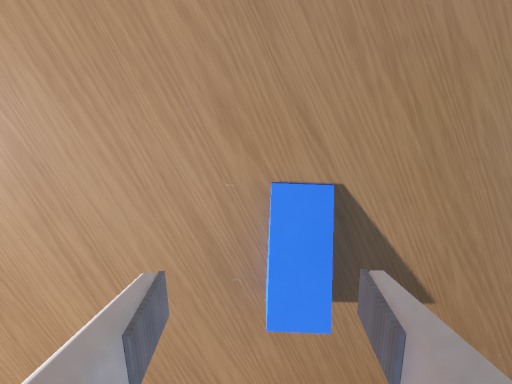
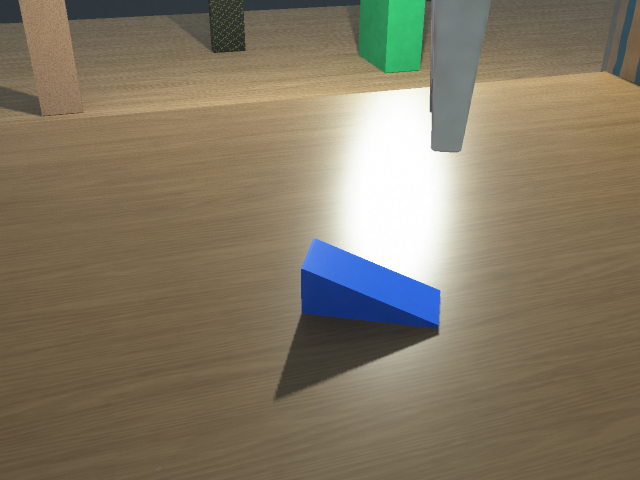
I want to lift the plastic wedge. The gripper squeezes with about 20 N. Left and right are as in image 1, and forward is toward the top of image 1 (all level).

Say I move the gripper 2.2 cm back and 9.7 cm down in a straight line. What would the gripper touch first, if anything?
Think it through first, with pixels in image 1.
Path of the gripper's tip: (262, 292) to (261, 237)
Height above the table: 12.3 cm to 2.6 cm
Nothing is in the way.
Answer: Nothing
